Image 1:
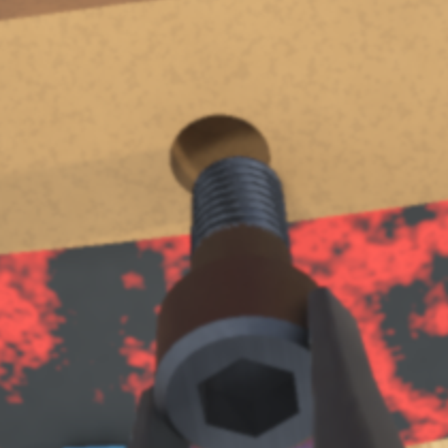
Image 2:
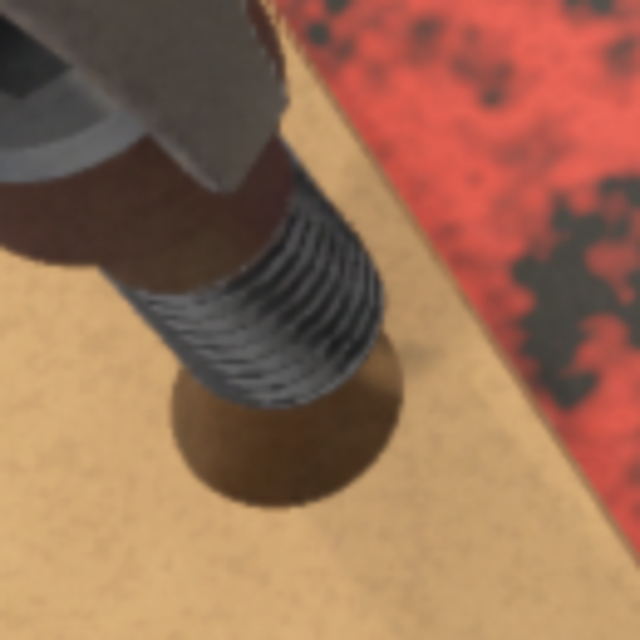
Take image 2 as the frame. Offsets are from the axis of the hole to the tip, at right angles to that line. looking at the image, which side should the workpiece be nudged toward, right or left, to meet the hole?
left

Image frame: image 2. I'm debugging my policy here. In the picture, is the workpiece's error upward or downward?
Upward

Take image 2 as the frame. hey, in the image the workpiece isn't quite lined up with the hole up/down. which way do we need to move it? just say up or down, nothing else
down
